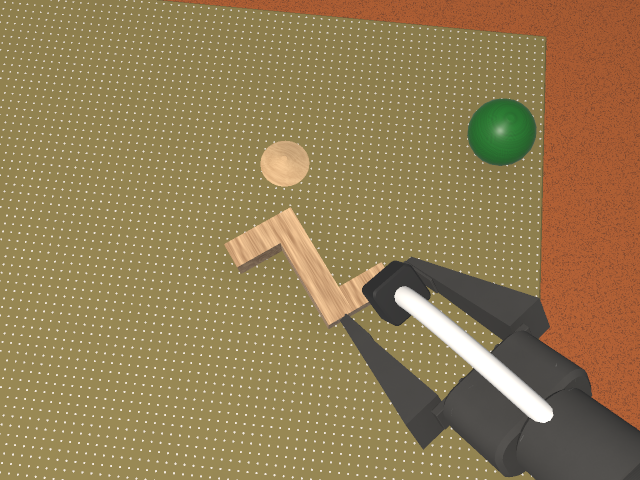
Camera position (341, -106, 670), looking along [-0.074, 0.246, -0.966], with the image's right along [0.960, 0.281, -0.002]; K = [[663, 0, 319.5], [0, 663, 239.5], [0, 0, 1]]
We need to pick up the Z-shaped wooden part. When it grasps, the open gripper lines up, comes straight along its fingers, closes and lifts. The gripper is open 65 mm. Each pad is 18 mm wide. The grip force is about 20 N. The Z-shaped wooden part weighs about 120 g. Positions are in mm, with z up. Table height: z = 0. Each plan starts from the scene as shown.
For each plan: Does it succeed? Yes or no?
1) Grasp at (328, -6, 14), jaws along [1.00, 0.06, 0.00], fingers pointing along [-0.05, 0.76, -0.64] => No
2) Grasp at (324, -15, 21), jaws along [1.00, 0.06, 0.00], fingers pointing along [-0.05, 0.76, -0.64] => No
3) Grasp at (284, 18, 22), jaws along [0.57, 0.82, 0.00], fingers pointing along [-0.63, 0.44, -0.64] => Yes
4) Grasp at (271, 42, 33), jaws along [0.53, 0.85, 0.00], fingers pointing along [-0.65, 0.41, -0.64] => Yes
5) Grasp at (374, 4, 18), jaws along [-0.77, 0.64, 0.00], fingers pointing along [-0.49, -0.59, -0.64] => No
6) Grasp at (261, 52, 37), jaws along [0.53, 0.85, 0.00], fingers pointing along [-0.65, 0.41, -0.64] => Yes
